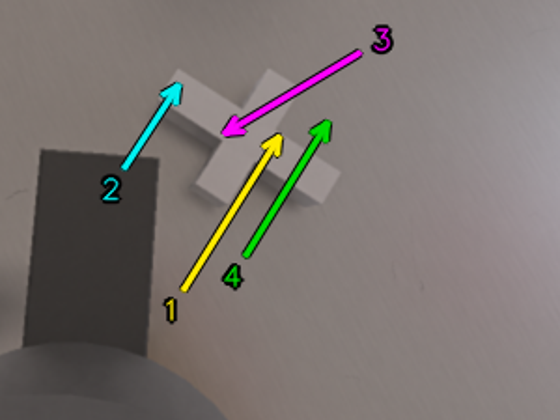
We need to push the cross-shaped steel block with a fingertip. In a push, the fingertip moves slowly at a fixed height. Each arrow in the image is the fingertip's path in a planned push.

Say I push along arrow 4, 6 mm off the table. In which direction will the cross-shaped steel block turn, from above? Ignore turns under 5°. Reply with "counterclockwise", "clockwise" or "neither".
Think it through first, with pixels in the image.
The push goes from [246, 255] to [327, 123].
In the image, it goes mostly up.
The center of mass is at [243, 139]. Projected to the push's height, it's at [240, 142].
The push's line passes right of the center of mass.
Pushing up, right of the center of mass, turns it counterclockwise.
Answer: counterclockwise
